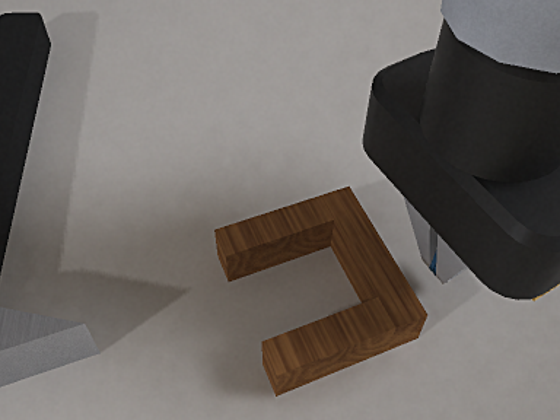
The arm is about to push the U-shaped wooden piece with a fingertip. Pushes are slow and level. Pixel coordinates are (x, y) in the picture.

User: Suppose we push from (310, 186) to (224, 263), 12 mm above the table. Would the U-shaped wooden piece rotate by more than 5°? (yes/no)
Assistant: yes
